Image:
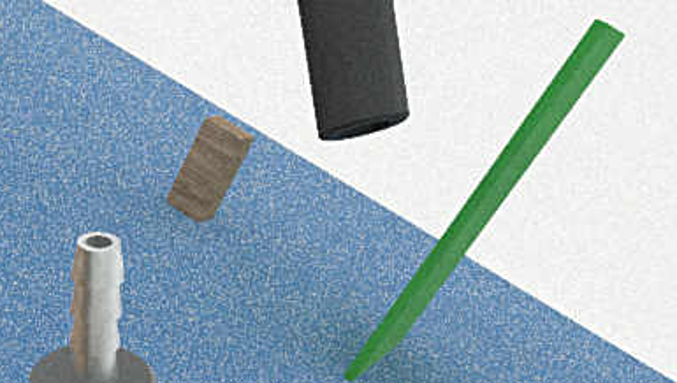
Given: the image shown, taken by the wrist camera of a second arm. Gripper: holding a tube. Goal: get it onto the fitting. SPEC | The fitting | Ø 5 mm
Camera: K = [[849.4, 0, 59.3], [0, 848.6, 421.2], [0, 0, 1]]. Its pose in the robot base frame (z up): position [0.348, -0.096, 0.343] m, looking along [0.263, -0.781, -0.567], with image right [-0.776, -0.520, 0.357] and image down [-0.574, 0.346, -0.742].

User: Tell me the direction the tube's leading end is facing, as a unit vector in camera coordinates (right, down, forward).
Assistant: [0.19, 0.98, 0.10]
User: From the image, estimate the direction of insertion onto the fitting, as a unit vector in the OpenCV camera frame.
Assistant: [-0.01, 0.78, 0.62]
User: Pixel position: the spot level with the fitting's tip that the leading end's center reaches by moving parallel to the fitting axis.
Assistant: (355, 166)
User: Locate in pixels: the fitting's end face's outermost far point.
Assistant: (102, 232)
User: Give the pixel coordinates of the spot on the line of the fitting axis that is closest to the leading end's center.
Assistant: (100, 200)
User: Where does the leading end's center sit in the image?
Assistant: (363, 129)
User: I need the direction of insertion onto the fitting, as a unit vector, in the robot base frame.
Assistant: [-0.28, -0.21, -0.94]
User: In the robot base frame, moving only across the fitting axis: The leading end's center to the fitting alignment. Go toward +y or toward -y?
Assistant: +y
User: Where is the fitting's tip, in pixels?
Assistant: (98, 241)
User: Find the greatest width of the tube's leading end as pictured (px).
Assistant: 94 px
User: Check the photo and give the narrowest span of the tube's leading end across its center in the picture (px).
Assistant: 14 px
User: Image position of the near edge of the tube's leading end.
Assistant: (362, 122)
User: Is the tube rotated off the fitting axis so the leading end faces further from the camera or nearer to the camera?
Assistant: Nearer
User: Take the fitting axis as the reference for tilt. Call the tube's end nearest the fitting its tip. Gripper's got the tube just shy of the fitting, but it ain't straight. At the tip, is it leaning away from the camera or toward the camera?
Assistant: Toward
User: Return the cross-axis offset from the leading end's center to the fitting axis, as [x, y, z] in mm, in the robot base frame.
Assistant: [11.6, 29.6, -10.0]
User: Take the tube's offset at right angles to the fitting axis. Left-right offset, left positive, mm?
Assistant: -23 mm
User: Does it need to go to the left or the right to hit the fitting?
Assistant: left
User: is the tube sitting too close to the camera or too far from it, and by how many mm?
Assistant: too far from the camera, 24 mm
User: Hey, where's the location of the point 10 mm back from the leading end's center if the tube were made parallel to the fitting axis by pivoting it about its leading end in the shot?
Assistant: (387, 25)
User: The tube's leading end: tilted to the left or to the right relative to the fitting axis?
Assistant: Right
